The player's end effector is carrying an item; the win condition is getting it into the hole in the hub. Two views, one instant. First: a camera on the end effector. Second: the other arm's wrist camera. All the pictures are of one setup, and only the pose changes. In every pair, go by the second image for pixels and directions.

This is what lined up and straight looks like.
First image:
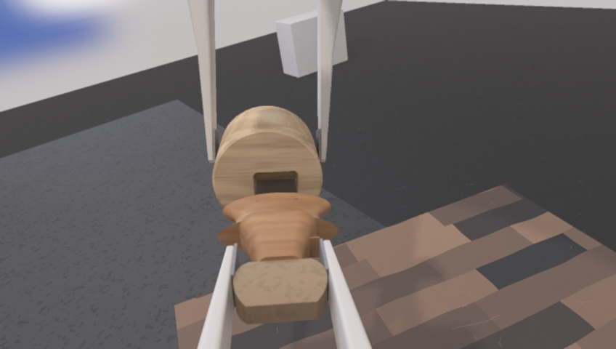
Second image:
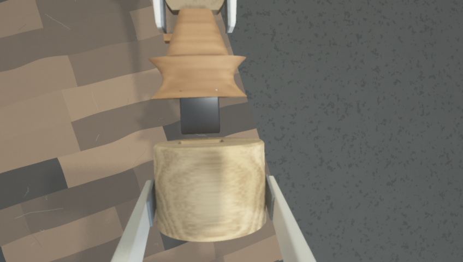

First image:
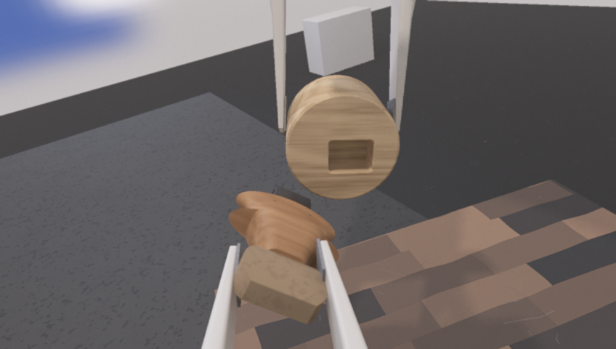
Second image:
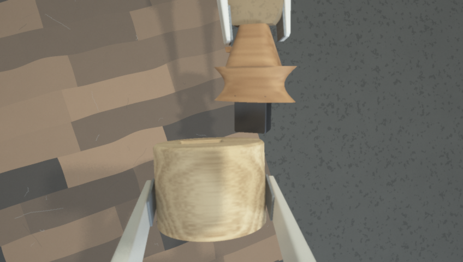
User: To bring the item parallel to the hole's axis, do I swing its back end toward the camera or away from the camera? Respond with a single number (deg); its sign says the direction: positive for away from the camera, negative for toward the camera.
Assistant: 7

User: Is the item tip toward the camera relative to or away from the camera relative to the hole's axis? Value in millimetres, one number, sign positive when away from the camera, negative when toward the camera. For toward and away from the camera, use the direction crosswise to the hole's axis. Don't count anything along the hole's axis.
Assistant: 23.3

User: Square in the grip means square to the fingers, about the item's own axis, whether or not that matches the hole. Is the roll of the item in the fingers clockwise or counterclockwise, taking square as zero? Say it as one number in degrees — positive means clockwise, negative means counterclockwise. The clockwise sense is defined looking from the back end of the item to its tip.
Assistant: 26

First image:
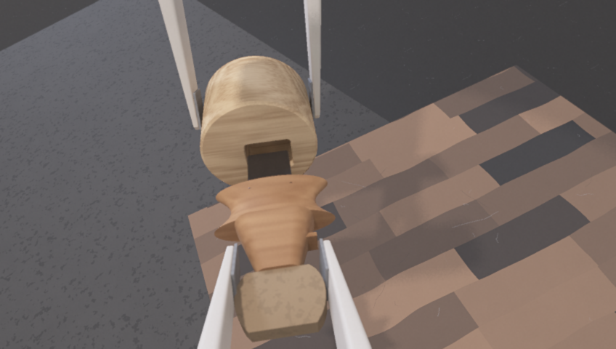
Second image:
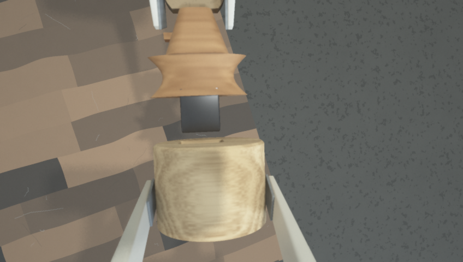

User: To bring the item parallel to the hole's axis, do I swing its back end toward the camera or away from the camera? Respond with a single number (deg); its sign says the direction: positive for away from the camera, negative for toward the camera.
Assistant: 0

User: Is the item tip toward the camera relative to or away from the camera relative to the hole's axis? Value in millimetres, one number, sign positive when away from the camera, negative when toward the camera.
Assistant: 0.2

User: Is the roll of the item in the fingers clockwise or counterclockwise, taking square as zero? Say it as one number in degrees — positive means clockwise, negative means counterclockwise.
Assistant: -6

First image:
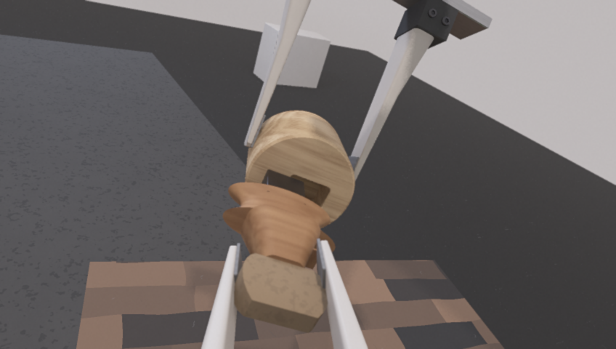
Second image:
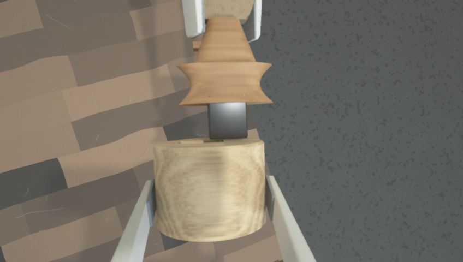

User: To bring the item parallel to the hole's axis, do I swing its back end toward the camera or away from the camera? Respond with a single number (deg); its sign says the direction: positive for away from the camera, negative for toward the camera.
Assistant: -4

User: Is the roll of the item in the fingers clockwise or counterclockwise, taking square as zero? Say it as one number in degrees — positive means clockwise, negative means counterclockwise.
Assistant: 24
